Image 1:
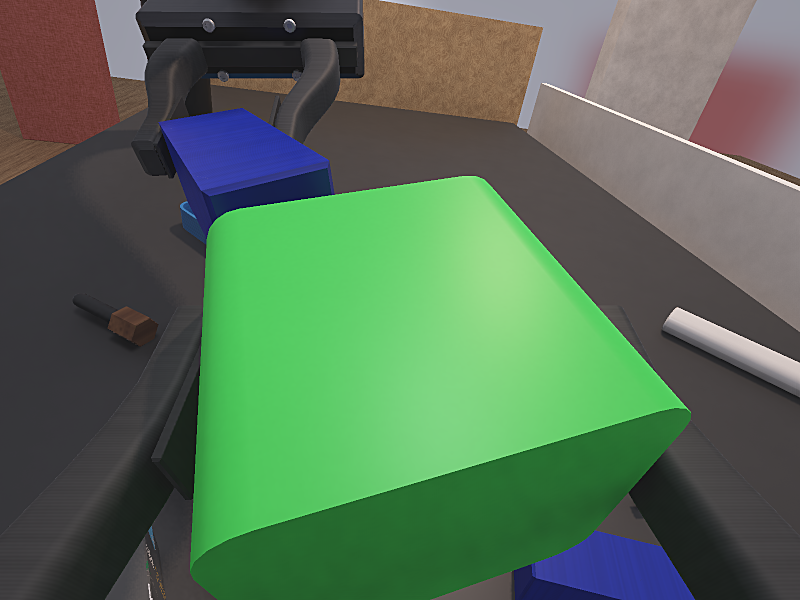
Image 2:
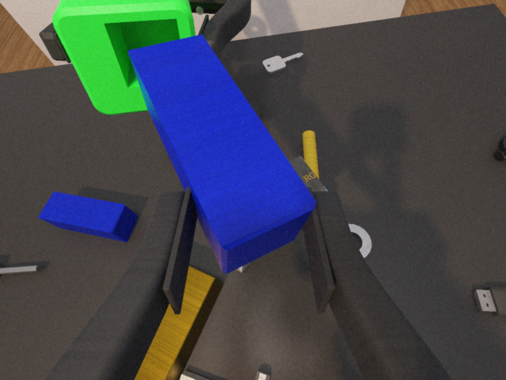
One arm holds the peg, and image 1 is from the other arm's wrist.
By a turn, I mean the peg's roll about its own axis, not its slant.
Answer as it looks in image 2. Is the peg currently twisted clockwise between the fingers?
yes
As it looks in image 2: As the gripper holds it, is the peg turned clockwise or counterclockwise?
clockwise
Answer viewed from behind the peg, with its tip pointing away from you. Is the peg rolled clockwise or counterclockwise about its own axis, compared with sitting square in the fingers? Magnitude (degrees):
5° clockwise
